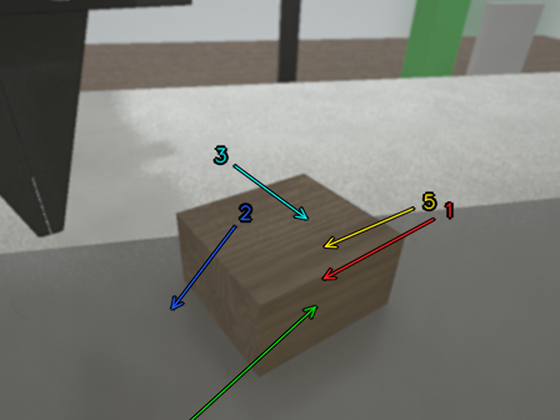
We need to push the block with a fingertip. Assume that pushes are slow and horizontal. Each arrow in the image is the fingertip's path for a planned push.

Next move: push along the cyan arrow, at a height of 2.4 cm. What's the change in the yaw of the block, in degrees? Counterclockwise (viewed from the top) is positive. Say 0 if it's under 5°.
-16
